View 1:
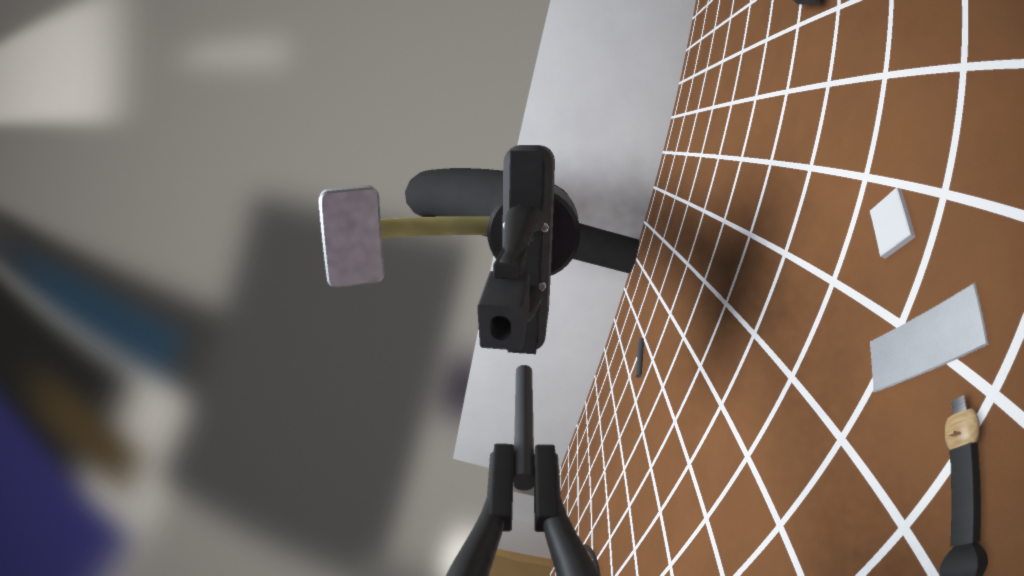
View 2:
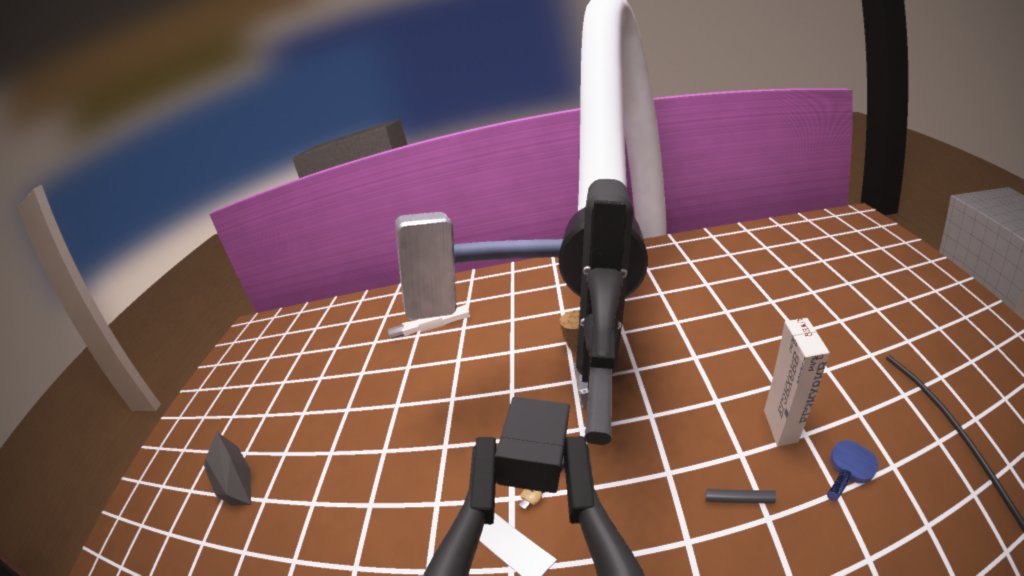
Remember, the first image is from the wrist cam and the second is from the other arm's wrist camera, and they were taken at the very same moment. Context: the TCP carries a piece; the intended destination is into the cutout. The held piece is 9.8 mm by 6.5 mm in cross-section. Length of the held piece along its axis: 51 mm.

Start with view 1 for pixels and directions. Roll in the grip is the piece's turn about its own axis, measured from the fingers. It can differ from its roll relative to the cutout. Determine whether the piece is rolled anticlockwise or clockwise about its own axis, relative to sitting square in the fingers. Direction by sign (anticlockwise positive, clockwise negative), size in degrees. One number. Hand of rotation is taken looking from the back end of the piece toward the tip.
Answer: 3
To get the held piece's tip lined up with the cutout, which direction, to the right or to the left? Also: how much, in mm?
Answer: 12.2 mm left
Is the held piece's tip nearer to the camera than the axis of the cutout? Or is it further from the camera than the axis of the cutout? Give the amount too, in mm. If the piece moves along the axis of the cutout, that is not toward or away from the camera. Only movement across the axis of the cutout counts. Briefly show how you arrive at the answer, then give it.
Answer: View 1: tip at [524, 374], cutout at [500, 328]
View 2: tip at [597, 438], cutout at [540, 416]
Let g be the gap along the axis, d the offset away from view 1's camera, and s the offset to the right in view 1
s ≈ 12.2 mm
In view 1 it looks 15.3 mm out along the axis: 0.6 g + 0.8 d - 0.05 s = 15.3
In view 2 it looks 22.1 mm across the axis (right is positive): 0.96 d + 0.26 s = 22.1
Solving: g = 0.2 mm, d = 19.7 mm
So: 19.7 mm further
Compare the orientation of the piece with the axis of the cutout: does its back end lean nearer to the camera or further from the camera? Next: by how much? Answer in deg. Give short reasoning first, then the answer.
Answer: Tip at [524, 374]
50 mm back along its center line: [523, 480]
If it were straight, that would be at [506, 480]
The difference has a component of 2.1 px nearer to the camera
At about 1.73 px/mm, that's 2.1 / 1.73 = 1.2 mm
Its back end leans asin(1.2 / 50) = 1° that way, so its tip points further from the camera
So: 1° nearer
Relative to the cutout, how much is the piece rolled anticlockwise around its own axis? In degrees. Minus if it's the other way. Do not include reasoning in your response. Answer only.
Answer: 2
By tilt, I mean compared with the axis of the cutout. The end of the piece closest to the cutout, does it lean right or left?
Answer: It leans left.
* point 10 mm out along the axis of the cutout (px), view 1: [496, 345]
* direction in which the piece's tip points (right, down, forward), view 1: [0.02, -0.50, 0.86]
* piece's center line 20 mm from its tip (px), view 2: [599, 403]
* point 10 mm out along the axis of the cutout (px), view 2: [544, 396]
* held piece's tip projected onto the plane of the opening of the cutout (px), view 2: [597, 439]
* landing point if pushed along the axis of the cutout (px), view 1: [524, 373]
